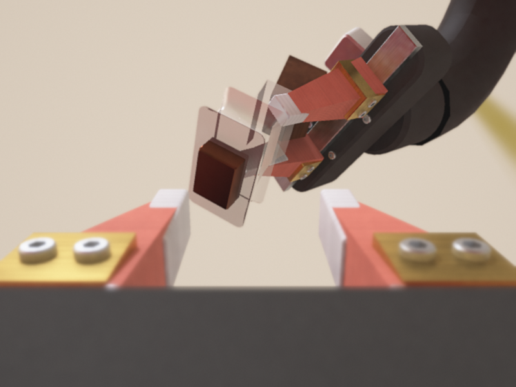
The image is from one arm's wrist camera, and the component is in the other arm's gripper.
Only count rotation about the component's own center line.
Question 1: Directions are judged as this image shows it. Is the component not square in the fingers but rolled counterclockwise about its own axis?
Yes

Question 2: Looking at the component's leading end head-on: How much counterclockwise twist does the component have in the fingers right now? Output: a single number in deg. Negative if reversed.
17.6

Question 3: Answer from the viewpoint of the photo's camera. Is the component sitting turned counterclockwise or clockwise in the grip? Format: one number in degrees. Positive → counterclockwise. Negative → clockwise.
17.6

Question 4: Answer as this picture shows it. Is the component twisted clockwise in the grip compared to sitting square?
No
